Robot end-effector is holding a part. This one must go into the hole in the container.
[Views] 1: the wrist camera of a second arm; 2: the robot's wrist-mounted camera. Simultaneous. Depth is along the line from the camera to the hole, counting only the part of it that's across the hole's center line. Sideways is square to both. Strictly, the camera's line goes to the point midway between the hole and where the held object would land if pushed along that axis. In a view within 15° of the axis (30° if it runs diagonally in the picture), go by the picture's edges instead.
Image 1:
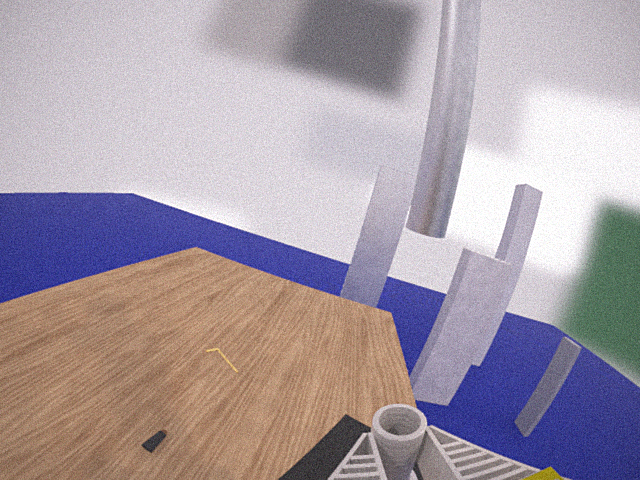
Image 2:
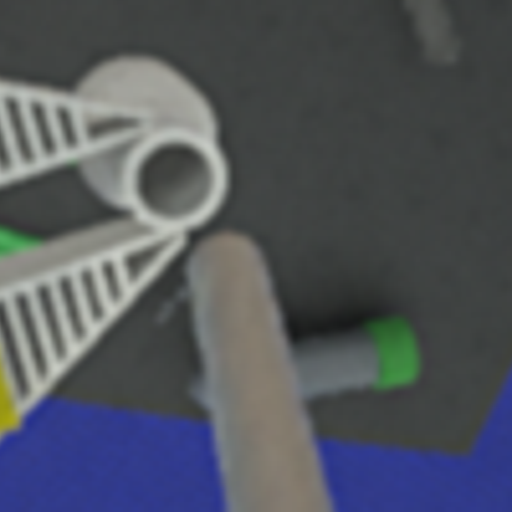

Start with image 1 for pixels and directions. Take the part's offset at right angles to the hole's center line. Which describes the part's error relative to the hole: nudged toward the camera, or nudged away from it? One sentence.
It's nudged toward the camera.

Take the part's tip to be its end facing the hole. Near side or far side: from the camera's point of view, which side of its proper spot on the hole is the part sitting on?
Near side

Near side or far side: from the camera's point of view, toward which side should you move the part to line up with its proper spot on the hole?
Far side

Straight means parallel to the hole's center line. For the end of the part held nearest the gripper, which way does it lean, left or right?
right

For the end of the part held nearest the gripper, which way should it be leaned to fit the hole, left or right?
left

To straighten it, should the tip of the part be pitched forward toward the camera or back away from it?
The tip should be pitched forward toward the camera.

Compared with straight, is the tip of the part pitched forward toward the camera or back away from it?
The tip is pitched back away from the camera.

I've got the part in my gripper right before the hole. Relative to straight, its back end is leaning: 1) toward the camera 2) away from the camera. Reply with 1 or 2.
1
